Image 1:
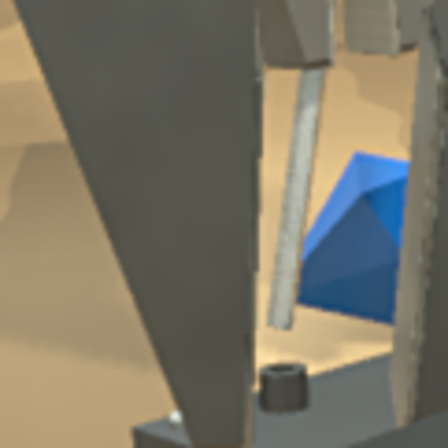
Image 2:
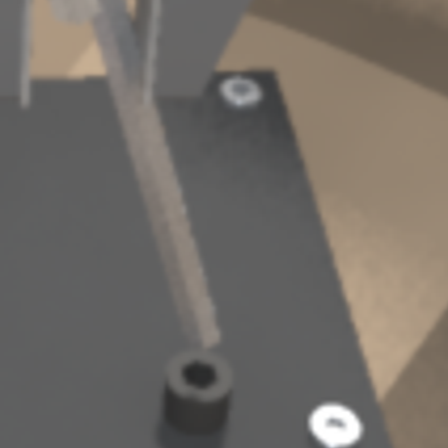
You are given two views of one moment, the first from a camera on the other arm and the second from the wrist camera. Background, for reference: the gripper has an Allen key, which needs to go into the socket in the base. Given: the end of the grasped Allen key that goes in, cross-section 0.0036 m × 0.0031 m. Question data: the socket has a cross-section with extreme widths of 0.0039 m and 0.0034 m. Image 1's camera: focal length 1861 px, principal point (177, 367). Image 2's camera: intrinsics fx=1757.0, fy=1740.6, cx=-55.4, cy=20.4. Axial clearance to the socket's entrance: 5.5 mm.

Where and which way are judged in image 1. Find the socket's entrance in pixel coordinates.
(282, 368)
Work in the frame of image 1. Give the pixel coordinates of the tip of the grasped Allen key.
(278, 328)
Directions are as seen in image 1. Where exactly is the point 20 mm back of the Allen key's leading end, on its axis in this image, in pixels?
(299, 178)
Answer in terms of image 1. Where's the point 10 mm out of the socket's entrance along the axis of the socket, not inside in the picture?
(276, 295)
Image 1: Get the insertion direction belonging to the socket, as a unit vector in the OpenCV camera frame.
[0.09, 0.96, 0.27]
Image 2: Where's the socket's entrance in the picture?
(199, 375)
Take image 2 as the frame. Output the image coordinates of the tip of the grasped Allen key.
(203, 337)
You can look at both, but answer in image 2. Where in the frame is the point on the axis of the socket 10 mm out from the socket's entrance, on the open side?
(207, 305)
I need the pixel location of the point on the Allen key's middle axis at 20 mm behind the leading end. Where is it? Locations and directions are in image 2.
(162, 195)
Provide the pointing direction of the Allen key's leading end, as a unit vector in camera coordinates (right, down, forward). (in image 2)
[0.27, 0.75, 0.60]
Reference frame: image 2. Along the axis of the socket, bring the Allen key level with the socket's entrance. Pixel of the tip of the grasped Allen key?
(199, 375)
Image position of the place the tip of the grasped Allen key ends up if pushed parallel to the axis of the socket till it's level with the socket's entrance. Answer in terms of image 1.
(282, 368)
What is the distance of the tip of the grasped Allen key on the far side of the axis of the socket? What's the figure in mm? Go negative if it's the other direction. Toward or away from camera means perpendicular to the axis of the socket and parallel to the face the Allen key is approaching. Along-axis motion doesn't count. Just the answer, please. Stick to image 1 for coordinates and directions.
0.1
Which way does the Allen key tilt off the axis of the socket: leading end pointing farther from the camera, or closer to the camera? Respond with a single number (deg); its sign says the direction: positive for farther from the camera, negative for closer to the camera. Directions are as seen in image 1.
-9
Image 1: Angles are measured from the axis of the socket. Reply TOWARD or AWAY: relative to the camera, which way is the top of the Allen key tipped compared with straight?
AWAY
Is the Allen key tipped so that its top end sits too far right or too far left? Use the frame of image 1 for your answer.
right
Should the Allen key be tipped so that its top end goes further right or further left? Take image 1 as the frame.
left
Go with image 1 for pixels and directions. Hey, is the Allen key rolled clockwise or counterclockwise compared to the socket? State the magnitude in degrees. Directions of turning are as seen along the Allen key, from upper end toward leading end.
Hard to tell from this view: probably between 17 deg clockwise and 17 deg counterclockwise. I'd look again from closer, or from another side.
